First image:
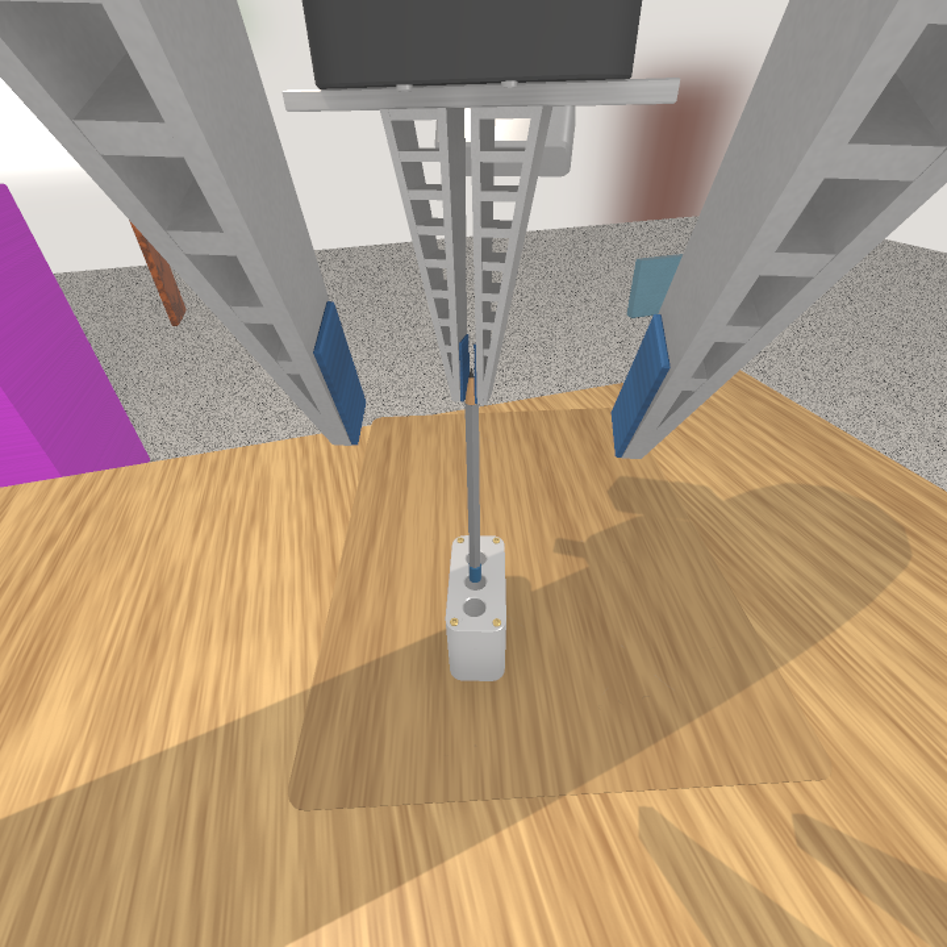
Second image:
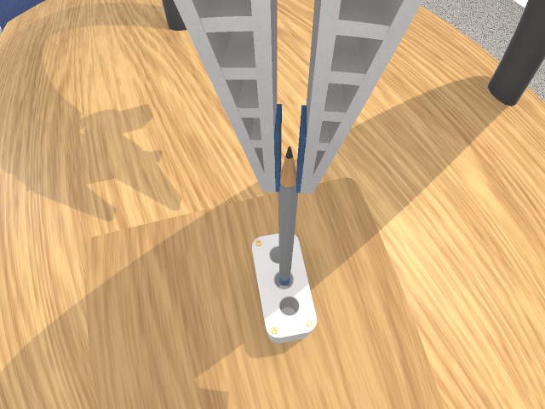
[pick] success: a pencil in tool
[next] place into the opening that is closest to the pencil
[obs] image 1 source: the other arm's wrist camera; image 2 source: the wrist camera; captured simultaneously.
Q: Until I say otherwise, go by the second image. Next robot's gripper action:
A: It's lined up and straight, so slide it straight in.

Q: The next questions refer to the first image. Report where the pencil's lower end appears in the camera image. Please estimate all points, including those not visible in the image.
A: (475, 579)

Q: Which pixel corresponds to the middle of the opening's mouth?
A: (475, 581)

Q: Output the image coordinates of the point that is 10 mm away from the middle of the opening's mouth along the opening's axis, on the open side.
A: (475, 570)

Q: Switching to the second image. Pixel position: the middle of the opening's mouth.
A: (284, 279)

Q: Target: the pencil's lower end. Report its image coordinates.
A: (284, 281)

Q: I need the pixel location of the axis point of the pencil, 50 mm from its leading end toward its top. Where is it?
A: (285, 257)

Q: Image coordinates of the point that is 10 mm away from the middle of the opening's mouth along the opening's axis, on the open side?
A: (284, 275)

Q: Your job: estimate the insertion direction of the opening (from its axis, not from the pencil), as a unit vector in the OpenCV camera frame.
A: [0.00, 0.49, 0.87]

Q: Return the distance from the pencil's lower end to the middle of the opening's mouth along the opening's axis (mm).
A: 0.2 mm

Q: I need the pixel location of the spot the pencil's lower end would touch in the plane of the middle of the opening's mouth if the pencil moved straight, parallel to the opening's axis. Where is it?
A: (284, 281)

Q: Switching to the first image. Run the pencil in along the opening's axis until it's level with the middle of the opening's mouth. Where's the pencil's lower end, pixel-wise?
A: (475, 579)
